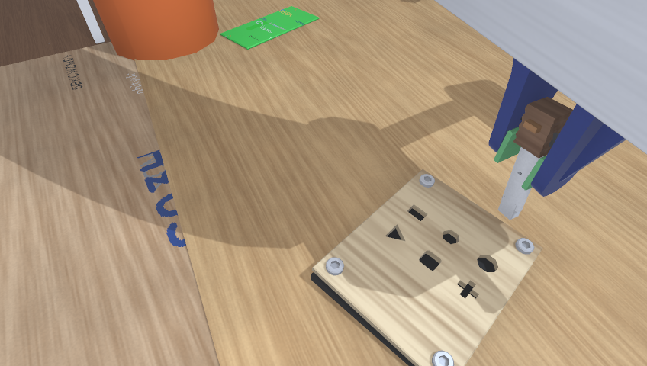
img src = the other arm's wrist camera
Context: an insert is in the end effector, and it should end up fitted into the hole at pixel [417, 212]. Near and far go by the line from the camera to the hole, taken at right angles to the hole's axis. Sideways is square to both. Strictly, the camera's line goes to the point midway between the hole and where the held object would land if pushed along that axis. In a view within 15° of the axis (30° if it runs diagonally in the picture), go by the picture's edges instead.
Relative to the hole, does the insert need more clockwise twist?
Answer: No.

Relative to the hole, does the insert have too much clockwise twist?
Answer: Yes.

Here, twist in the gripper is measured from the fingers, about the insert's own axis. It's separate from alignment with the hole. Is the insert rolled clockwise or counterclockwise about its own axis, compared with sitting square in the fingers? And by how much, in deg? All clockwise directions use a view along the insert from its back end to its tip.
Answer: 0.0 degrees

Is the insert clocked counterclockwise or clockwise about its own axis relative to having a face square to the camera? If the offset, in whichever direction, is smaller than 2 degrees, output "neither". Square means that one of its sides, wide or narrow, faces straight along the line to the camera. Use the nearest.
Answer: Clockwise

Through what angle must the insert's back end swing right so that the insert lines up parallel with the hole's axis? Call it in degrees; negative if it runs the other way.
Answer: 9.7

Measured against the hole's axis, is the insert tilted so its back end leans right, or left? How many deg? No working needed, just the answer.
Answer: Left, 9.7 degrees

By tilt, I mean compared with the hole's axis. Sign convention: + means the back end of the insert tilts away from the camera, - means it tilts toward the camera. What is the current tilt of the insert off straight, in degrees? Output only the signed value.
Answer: +2.2

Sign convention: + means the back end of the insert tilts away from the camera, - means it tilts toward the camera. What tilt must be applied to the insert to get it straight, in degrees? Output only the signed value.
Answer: -2.2
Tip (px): [507, 213]
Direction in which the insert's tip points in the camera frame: [0.05, 0.74, 0.67]
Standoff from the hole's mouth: 4.2 mm
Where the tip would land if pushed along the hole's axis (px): [503, 219]
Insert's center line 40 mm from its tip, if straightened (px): [564, 137]
